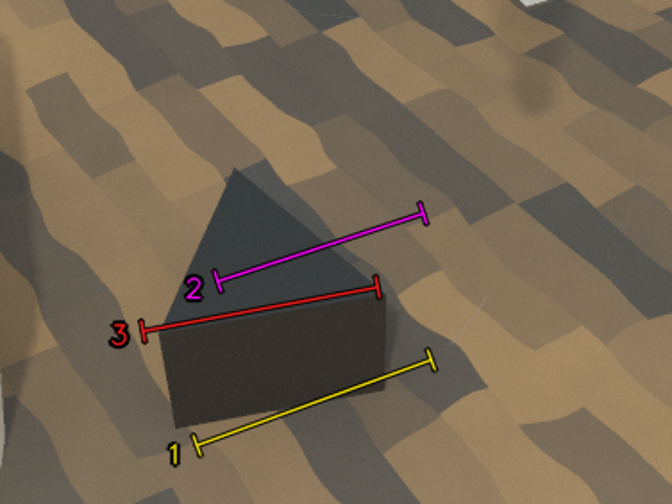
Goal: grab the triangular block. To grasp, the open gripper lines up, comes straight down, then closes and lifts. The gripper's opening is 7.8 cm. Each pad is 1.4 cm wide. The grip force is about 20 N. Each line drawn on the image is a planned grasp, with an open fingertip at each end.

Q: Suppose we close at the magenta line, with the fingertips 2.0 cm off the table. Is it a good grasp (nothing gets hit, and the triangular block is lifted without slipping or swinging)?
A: No.
